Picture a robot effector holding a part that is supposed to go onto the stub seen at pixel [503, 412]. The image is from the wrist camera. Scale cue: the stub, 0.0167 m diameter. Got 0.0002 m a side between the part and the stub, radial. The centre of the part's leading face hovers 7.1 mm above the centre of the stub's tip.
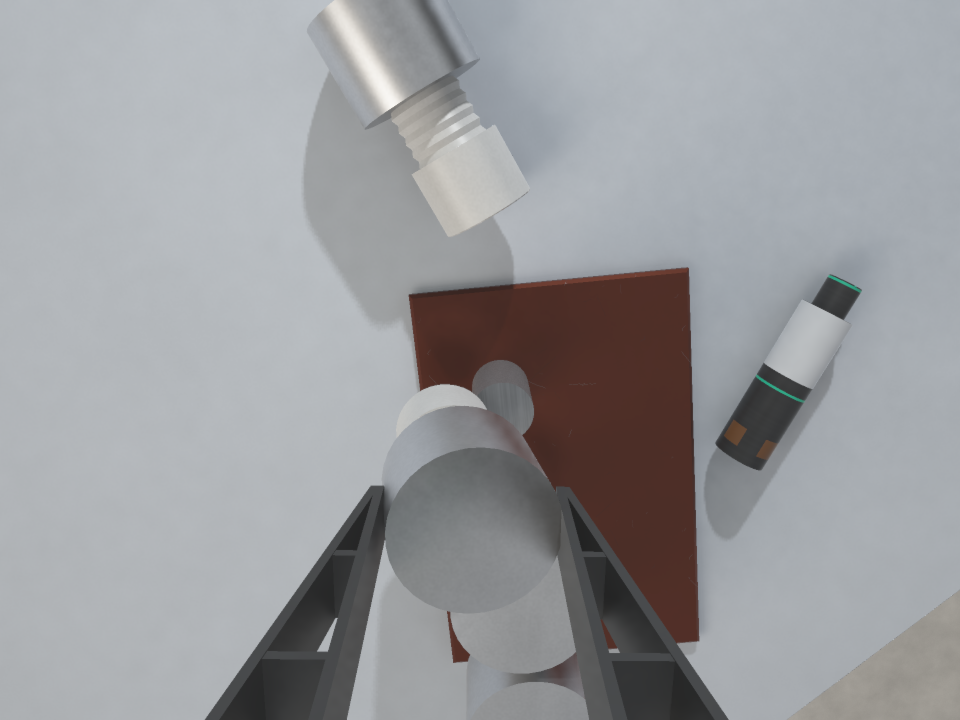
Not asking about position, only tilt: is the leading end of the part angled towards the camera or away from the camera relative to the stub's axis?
away
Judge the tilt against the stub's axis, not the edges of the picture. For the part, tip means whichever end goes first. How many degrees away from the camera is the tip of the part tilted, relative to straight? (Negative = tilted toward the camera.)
2°
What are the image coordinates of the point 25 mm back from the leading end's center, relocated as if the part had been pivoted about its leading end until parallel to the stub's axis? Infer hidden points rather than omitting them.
(440, 468)
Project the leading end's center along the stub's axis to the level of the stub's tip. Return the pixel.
(444, 420)
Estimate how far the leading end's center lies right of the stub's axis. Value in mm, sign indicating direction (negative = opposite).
-15.6
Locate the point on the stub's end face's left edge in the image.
(472, 412)
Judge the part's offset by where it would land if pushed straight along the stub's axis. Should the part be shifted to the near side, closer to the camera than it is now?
Yes
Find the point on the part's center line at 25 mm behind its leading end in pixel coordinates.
(454, 464)
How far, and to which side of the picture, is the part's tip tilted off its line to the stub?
8° to the left
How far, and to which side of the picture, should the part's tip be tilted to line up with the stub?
8° to the right
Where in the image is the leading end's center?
(443, 430)
